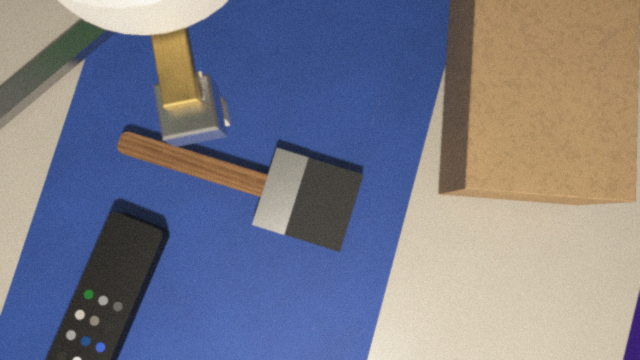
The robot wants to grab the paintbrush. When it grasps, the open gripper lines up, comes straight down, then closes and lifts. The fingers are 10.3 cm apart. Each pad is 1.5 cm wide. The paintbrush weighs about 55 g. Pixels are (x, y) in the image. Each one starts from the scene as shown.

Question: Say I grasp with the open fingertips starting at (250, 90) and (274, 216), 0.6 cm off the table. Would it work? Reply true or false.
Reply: false

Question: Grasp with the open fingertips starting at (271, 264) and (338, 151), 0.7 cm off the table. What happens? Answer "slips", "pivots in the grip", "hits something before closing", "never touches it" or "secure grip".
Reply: secure grip
